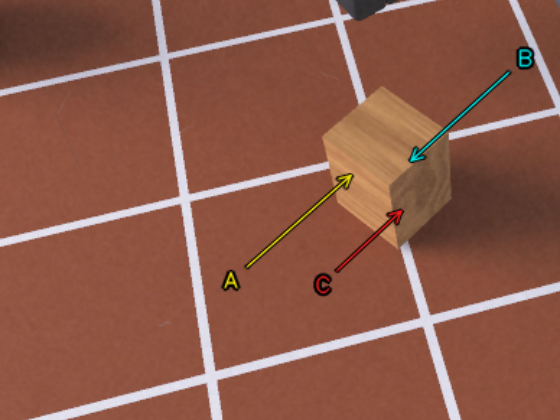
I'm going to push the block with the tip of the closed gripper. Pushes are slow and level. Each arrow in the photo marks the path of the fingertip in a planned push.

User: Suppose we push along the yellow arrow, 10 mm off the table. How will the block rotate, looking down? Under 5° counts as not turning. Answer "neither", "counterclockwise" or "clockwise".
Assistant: clockwise
